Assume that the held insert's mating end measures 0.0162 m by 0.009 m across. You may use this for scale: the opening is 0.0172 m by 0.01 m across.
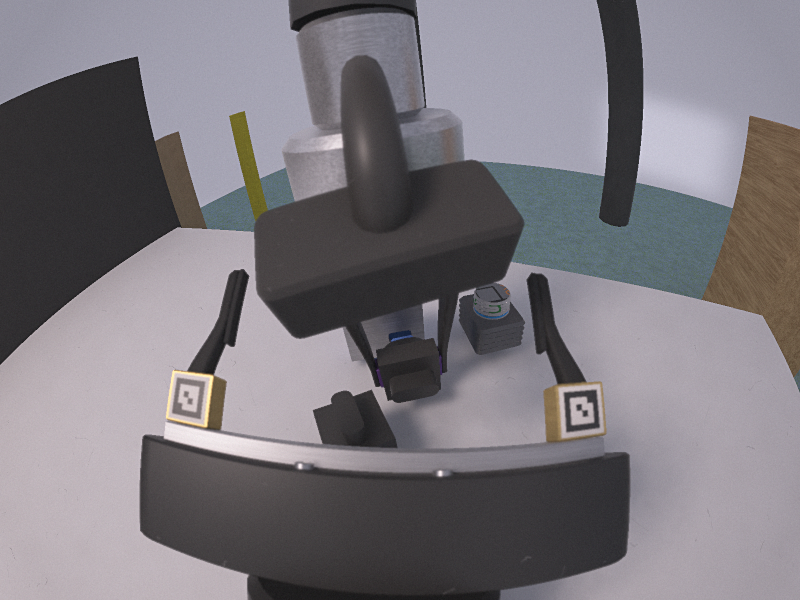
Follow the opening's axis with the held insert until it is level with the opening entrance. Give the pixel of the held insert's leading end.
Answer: (401, 335)
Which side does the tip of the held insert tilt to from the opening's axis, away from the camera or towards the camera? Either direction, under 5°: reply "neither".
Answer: neither
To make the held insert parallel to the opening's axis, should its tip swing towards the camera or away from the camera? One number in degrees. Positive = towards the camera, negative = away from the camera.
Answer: -2
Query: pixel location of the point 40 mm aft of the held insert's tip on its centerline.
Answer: (412, 383)
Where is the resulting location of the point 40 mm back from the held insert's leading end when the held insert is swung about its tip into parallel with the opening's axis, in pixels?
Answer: (411, 381)
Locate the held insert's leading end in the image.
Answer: (402, 341)
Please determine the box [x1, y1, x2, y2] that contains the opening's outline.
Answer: [387, 329, 411, 343]
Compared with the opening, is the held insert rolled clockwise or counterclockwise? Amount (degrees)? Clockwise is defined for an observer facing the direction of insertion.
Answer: counterclockwise, 2°
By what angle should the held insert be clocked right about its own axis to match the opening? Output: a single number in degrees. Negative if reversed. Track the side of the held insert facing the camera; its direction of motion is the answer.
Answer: 2
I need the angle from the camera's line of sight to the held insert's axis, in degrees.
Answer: 45°
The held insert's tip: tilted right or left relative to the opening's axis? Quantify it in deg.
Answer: left, 1°
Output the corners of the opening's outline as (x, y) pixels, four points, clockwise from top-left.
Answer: (387, 333), (410, 329), (411, 339), (389, 343)
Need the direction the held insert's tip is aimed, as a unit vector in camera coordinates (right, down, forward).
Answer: [-0.16, -0.59, 0.79]
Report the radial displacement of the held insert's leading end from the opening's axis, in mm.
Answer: 1 mm
